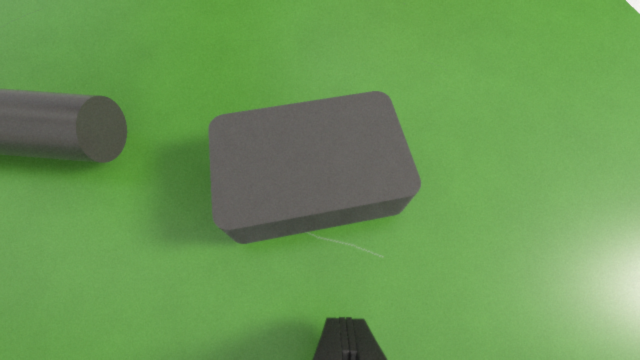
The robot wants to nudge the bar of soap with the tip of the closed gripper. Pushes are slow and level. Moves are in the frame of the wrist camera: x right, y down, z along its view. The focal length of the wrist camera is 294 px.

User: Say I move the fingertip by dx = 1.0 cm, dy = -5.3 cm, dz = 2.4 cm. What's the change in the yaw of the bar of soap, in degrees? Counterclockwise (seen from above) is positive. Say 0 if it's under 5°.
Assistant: 19
